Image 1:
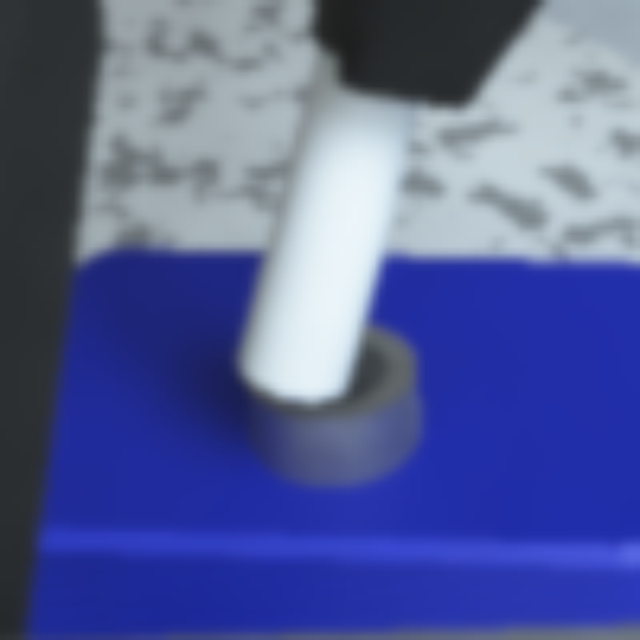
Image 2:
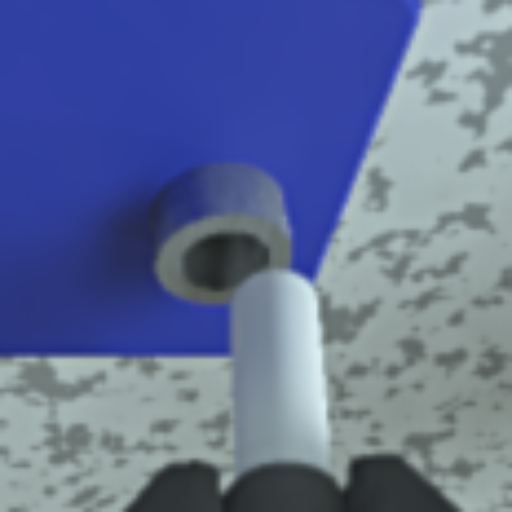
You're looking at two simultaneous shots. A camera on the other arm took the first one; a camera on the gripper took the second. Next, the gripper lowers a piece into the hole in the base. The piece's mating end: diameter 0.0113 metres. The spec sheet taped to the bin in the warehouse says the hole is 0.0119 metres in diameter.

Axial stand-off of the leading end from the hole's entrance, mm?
3.9 mm

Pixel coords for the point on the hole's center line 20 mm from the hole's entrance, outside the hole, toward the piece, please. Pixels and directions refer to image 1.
(325, 208)

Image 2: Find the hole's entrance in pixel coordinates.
(224, 261)

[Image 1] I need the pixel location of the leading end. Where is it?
(291, 377)

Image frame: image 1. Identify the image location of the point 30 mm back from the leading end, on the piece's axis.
(360, 111)

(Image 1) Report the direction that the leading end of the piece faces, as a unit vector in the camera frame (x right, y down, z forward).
[-0.26, 0.91, 0.32]

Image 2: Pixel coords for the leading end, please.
(274, 302)

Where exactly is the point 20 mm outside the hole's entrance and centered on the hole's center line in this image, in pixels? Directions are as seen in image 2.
(246, 390)

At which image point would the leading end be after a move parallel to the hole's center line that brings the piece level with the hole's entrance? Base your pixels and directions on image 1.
(292, 407)

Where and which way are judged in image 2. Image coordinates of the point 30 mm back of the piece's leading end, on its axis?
(281, 460)

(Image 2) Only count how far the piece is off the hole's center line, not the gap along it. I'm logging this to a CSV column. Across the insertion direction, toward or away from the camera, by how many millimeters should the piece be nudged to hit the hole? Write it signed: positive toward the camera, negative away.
5.3

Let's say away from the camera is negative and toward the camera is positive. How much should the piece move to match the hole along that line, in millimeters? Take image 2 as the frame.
+5.3 mm

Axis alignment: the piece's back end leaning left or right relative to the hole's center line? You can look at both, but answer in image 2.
left

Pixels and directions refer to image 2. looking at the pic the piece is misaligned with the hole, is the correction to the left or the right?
to the left

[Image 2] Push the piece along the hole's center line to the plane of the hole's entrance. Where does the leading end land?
(270, 279)

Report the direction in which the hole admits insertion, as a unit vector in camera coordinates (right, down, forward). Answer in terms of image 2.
[-0.14, -0.89, 0.43]

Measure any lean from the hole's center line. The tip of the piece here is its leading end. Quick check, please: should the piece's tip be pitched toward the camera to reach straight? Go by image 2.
Yes

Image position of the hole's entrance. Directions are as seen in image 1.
(332, 369)

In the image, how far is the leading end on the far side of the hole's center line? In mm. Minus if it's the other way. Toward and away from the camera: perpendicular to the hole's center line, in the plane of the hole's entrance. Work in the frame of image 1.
-6.3

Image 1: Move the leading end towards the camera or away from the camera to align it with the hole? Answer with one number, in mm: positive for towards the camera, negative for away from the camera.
-6.3

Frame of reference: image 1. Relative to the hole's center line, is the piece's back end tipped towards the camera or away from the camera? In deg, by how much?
away, 8 degrees

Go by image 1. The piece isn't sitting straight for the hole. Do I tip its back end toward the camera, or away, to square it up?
Toward
